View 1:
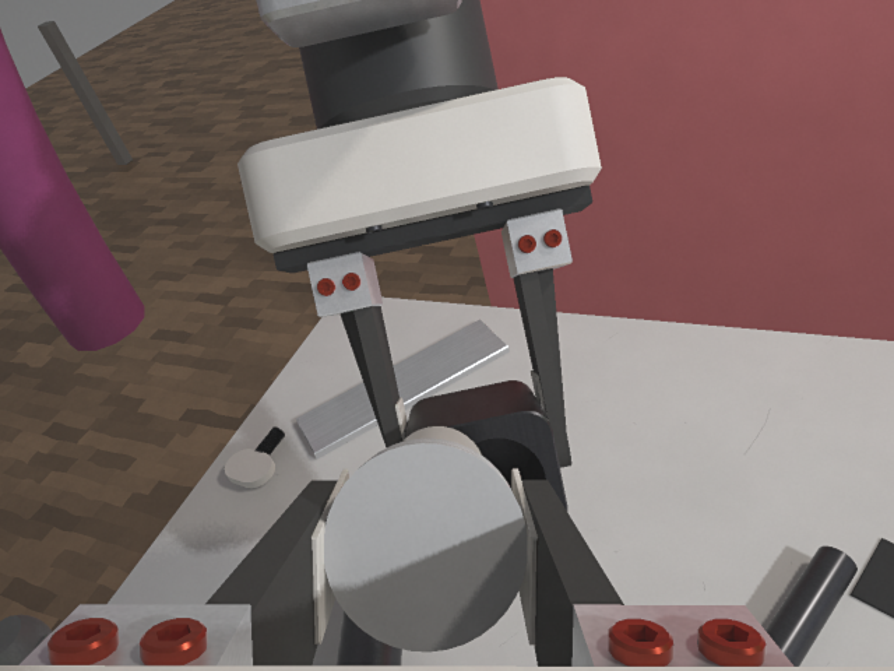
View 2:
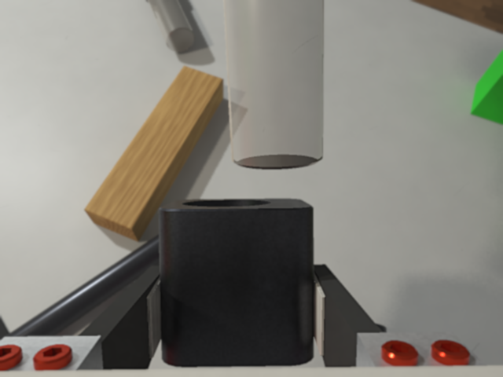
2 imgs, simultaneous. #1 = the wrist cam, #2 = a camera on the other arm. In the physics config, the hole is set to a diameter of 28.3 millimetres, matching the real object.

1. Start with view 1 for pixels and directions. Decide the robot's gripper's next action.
Swing the grasped sample tube's rear end 12° to the far side, pivoting on its tip. Shift the grasped sample tube 16.6 mm right and 9.3 mm to the far side. Then guide it straight in.
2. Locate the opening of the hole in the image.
(497, 485)
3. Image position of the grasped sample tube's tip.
(437, 474)
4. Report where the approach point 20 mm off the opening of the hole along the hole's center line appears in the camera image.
(503, 511)
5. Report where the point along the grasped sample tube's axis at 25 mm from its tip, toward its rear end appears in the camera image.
(435, 488)
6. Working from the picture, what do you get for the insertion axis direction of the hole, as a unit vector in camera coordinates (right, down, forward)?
[0.00, -0.14, 0.99]
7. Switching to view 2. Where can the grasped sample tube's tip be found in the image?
(277, 161)
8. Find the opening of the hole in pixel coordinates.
(226, 202)
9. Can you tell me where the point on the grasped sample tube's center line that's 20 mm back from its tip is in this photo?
(275, 90)
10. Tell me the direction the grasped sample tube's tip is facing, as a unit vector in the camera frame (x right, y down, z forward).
[0.04, 0.97, 0.25]
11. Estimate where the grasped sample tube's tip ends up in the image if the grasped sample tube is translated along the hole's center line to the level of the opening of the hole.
(277, 205)
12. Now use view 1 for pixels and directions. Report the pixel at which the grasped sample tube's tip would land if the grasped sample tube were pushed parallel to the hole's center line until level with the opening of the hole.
(438, 459)
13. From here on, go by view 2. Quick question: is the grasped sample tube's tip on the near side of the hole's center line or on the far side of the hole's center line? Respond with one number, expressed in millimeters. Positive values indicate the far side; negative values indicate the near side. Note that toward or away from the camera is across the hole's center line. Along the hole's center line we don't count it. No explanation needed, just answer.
-11.1
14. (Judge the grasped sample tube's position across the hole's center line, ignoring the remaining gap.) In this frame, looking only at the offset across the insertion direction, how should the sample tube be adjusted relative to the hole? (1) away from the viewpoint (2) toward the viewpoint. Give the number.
1
